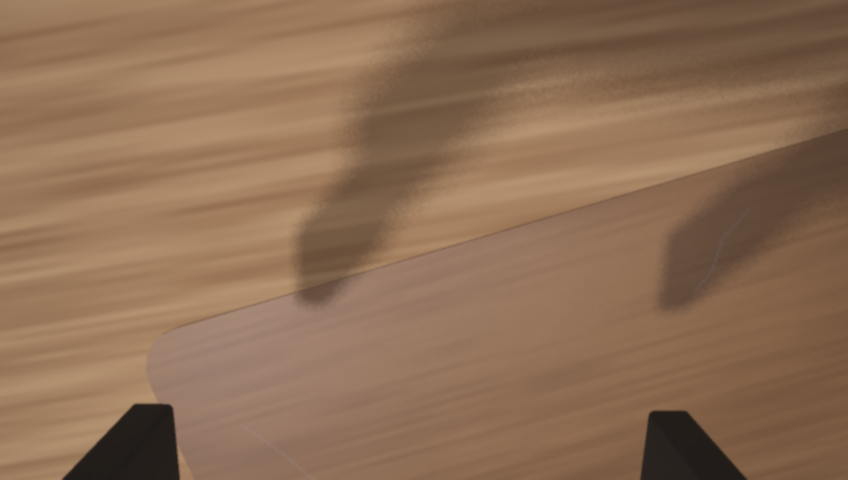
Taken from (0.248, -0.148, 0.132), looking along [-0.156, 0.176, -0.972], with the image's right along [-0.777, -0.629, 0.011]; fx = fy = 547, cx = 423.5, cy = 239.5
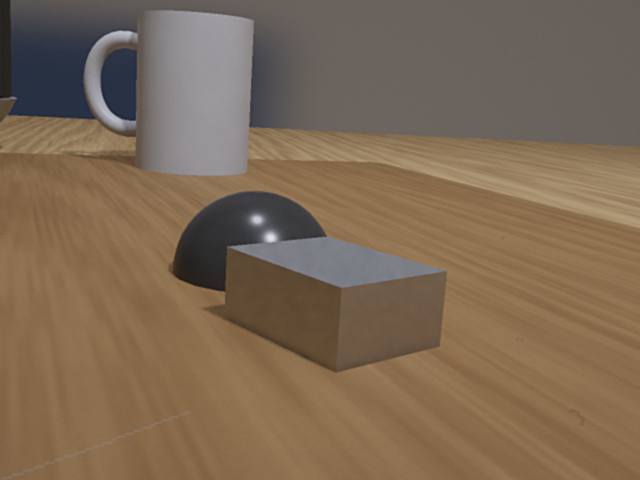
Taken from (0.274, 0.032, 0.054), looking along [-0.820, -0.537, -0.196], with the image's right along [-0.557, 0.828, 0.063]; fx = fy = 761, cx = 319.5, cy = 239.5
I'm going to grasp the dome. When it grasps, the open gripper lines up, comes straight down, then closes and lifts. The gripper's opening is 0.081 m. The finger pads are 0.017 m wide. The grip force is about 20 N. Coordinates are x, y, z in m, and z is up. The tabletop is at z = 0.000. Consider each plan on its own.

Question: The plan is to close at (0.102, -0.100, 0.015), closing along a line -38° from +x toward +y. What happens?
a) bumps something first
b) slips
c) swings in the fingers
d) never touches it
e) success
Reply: b

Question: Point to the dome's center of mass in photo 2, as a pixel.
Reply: (256, 242)

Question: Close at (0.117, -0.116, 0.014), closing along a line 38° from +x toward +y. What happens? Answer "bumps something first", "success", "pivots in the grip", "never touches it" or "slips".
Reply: slips
